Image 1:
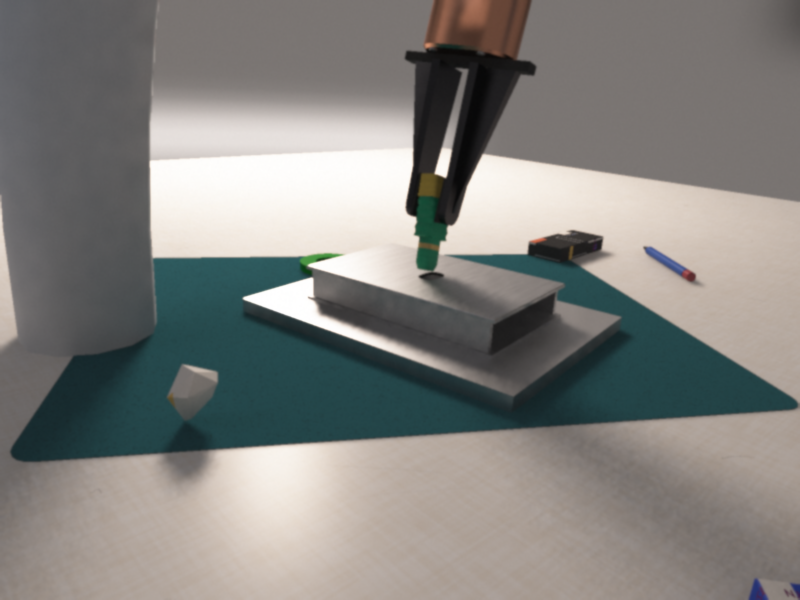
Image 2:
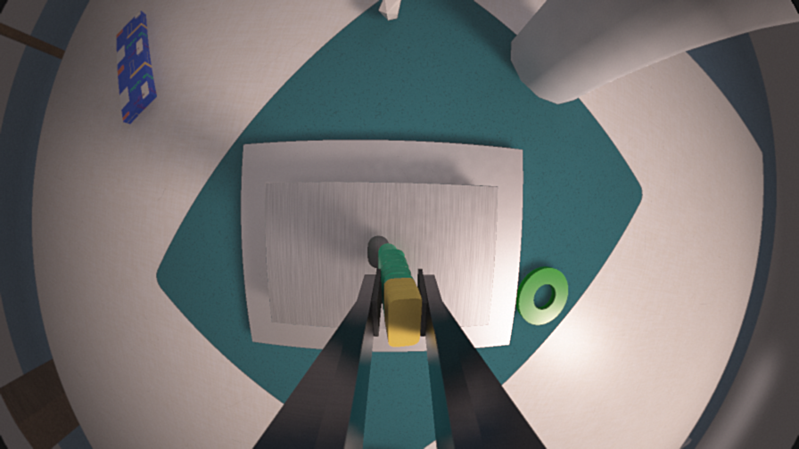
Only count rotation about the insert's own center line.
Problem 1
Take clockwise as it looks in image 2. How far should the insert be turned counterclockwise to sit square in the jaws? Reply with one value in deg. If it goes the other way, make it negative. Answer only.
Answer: +2

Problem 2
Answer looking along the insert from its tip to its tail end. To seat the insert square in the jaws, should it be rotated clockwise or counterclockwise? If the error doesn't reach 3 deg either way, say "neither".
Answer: neither

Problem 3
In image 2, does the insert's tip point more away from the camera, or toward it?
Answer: away
